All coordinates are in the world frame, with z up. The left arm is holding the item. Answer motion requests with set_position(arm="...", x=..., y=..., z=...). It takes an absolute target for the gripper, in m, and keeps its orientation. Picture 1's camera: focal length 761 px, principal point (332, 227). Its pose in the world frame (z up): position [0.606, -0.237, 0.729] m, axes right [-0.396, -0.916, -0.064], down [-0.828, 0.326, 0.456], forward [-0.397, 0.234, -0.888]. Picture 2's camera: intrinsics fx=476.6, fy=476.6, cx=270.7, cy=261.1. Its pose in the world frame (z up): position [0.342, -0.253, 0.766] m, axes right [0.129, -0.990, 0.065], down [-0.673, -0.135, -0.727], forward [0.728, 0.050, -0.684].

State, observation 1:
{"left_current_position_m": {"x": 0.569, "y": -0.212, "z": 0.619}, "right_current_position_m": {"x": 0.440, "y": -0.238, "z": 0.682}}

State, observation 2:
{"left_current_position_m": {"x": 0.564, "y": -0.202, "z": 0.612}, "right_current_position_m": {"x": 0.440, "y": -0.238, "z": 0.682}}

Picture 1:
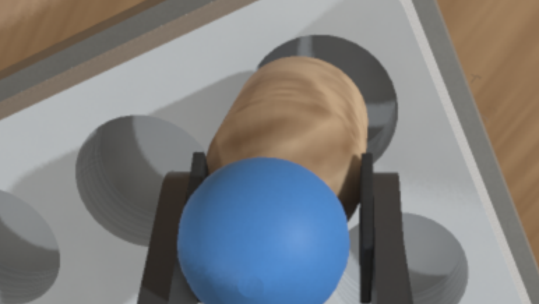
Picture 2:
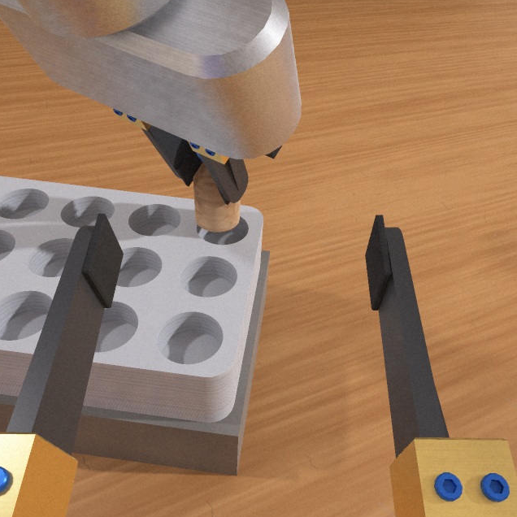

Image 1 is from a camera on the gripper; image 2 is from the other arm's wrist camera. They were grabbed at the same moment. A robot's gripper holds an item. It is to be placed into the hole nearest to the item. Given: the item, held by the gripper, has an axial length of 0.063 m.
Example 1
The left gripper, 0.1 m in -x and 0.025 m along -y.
set_position(arm="left", x=0.464, y=-0.227, z=0.612)
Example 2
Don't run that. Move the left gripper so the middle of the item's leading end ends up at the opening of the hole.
set_position(arm="left", x=0.563, y=-0.205, z=0.606)
